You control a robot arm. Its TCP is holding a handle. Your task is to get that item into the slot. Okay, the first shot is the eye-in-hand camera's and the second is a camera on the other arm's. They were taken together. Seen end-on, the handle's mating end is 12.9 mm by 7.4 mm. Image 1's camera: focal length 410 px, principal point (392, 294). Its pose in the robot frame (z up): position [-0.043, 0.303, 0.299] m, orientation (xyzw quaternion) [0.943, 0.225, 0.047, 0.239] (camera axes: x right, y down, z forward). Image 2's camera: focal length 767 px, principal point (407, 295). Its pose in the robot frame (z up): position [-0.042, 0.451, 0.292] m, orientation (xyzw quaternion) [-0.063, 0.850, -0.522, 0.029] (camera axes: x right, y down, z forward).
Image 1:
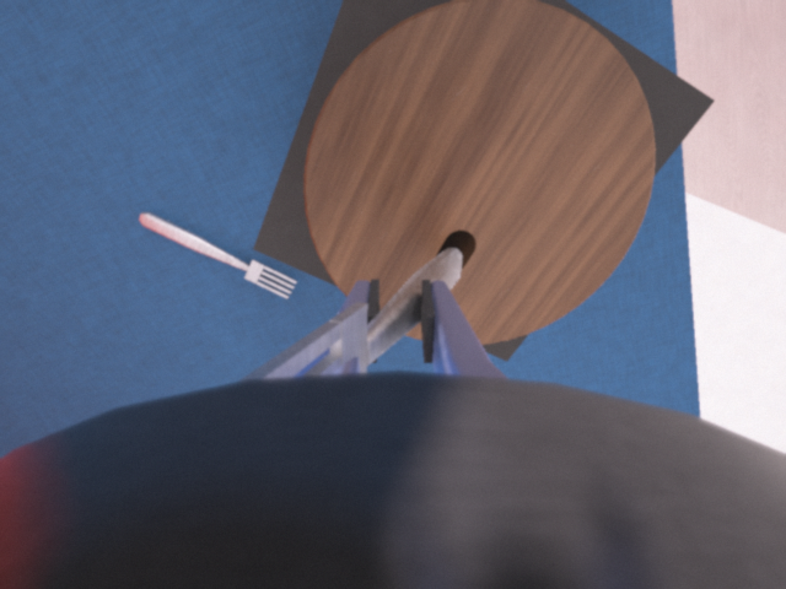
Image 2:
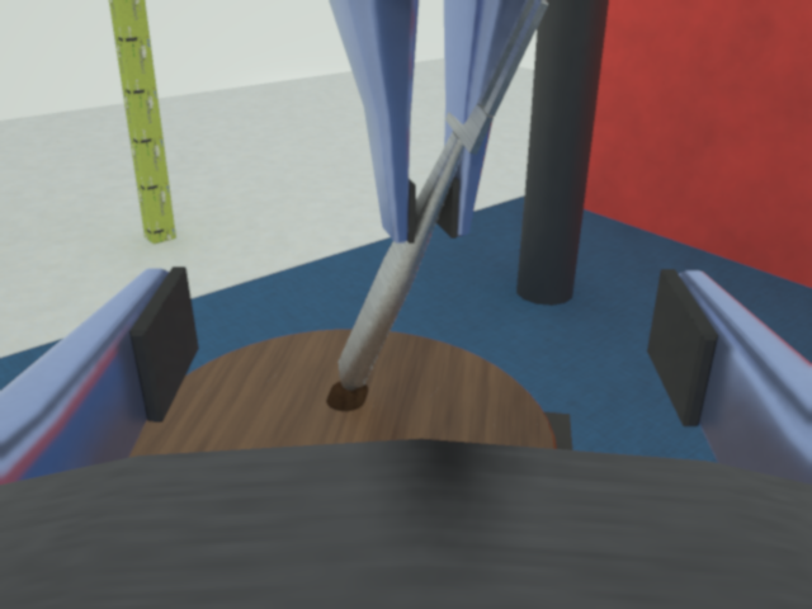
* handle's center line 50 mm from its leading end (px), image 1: (416, 299)
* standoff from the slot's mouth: 3 mm
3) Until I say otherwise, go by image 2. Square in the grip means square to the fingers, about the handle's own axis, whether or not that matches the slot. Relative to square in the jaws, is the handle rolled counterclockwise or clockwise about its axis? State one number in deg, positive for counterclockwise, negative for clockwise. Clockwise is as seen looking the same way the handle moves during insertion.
-2
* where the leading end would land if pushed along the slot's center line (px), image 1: (452, 260)
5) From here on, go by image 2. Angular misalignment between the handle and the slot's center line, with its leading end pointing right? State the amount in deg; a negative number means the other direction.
-20
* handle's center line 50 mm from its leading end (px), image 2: (407, 250)
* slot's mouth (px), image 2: (347, 395)
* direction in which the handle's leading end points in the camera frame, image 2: [-0.37, 0.78, 0.51]
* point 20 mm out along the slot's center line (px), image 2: (346, 338)
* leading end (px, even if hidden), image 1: (453, 263)
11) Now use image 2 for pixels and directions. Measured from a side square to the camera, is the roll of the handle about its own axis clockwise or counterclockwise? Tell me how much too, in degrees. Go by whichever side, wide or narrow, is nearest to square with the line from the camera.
counterclockwise, 30°
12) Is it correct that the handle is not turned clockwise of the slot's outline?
Yes
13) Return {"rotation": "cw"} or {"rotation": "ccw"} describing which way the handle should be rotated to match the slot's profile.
{"rotation": "cw"}
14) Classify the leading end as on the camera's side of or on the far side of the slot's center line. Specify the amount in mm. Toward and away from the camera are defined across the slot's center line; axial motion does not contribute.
far side, 4 mm
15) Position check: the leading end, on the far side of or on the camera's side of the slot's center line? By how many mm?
far side, 4 mm
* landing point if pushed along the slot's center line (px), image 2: (347, 388)
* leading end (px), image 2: (347, 381)
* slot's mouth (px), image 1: (456, 251)
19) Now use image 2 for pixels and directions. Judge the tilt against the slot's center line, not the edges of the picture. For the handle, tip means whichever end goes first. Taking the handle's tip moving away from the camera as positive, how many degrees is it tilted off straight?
8°
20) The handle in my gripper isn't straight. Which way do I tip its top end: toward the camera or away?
Away from the camera.
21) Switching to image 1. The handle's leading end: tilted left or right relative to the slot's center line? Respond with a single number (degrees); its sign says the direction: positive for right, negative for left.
13
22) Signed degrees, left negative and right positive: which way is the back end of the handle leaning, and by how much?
-13°
